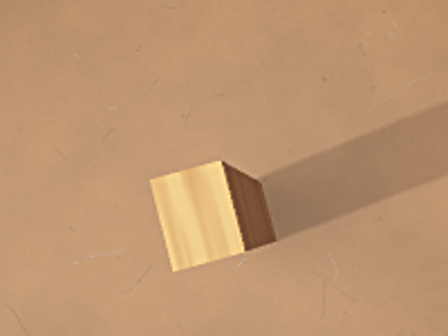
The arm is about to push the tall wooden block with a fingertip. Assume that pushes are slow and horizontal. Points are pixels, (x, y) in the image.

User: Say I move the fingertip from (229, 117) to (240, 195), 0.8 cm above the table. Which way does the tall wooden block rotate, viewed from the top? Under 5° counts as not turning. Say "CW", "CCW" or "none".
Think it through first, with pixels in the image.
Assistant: In the image, it goes mostly down.
The center of mass is at (226, 217). Projected to the push's height, it's at (243, 217).
The push's line passes through the center of mass.
Pushing down, through the center of mass, slides it with almost no turn.
Answer: none
